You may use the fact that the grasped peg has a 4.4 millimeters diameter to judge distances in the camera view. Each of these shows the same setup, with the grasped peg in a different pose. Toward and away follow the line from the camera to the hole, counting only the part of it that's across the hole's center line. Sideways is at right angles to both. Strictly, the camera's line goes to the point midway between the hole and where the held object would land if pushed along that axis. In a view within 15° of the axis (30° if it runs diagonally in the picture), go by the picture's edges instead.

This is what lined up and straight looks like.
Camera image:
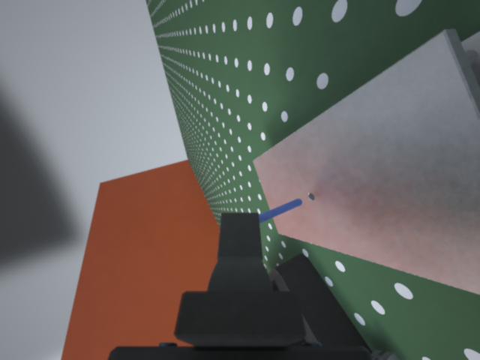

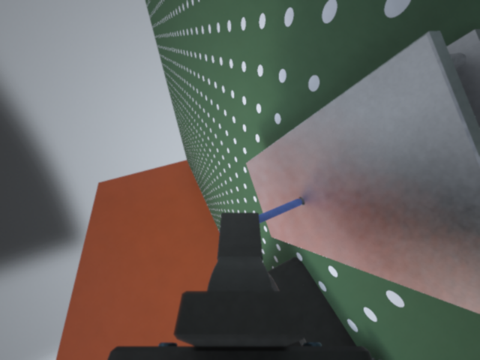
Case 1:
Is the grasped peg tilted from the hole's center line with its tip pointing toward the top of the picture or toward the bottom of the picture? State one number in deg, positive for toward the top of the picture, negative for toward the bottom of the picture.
0
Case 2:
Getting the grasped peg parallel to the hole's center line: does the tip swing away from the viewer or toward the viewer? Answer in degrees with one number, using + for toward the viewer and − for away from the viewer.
0
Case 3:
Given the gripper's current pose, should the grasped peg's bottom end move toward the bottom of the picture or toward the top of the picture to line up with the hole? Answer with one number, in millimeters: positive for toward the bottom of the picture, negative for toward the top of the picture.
0.2

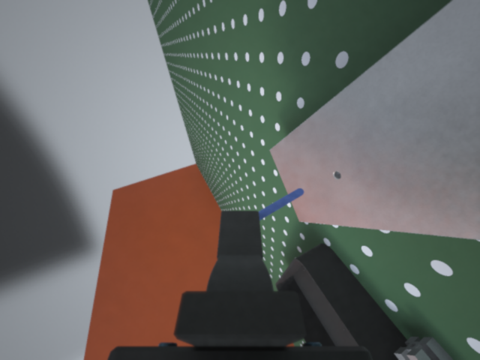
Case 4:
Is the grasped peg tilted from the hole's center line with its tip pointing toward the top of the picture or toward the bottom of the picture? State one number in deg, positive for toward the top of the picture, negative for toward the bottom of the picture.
6
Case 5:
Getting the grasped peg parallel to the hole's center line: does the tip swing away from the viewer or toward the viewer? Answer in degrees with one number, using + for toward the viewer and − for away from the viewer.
-8
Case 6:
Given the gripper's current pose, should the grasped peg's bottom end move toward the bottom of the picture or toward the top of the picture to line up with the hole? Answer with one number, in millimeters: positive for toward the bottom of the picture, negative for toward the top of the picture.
0.2

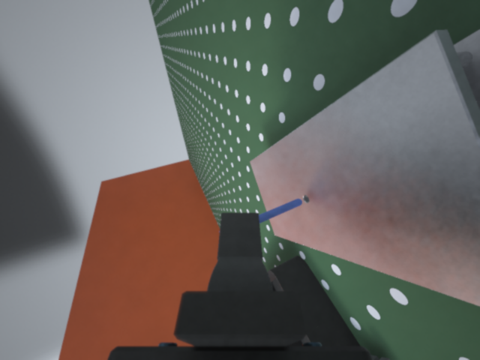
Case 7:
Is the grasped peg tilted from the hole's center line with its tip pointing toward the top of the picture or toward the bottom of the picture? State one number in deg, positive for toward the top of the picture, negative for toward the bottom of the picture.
1
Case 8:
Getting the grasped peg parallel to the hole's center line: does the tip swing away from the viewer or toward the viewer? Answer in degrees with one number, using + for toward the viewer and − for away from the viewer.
0

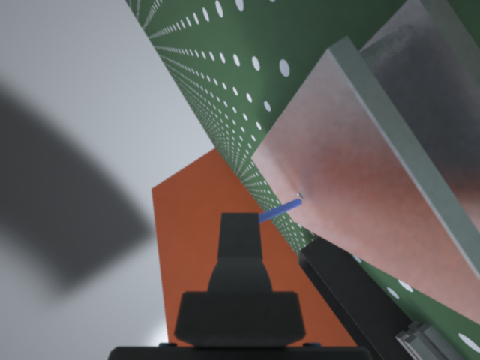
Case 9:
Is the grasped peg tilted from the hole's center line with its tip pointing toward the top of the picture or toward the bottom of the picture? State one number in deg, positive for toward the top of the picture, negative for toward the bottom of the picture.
-10
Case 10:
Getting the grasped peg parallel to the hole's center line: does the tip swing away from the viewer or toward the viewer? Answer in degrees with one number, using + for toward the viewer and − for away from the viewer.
19
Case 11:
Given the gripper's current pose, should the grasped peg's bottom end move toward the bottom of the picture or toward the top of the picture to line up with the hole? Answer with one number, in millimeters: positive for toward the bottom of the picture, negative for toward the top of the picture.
-2.8

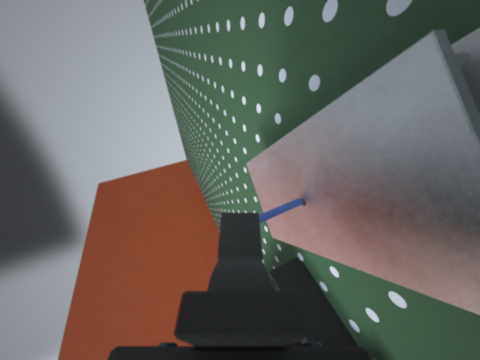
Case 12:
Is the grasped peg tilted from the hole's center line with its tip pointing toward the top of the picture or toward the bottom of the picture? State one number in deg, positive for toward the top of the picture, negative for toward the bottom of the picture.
0
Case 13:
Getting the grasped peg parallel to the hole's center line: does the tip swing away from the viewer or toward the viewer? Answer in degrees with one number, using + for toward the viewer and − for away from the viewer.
0
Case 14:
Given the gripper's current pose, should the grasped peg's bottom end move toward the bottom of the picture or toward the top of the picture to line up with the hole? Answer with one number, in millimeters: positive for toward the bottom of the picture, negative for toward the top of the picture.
1.0
